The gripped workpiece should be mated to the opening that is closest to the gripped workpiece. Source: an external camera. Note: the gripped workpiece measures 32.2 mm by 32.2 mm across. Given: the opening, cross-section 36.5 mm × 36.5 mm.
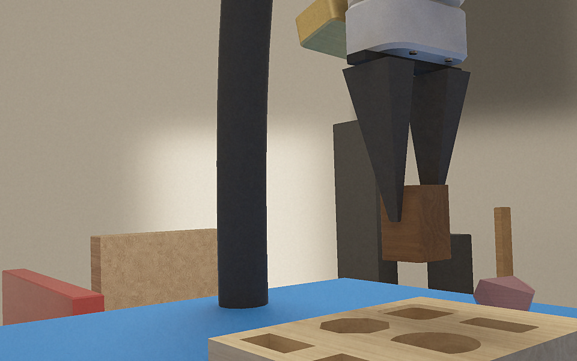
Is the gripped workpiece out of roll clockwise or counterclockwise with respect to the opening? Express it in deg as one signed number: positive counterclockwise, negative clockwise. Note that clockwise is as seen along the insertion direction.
0

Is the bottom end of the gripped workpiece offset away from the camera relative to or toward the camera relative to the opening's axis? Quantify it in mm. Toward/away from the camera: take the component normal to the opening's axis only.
Can't tell exactly from this view: somewhere between 12.0 mm toward and 2.0 mm away. A closer look or another angle would help.

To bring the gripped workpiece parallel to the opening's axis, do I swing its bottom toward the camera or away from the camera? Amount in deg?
0°

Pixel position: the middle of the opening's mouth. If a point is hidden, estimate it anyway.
[418, 311]

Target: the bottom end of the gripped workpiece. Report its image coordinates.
[416, 259]

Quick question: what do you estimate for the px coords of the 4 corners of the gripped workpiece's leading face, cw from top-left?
[379, 259], [413, 255], [453, 258], [420, 263]

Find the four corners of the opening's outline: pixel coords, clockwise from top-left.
[376, 311], [414, 303], [460, 311], [422, 319]

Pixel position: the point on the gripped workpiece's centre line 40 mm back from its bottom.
[414, 195]

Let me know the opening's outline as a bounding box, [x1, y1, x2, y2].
[376, 303, 460, 319]

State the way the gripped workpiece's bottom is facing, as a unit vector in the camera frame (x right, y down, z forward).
[0.03, 1.00, -0.03]

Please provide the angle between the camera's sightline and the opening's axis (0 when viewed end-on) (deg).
79°

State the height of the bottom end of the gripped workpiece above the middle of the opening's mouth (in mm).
32.8 mm

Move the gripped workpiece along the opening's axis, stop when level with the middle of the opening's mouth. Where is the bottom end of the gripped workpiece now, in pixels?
[418, 311]

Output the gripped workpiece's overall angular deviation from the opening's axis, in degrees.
0°
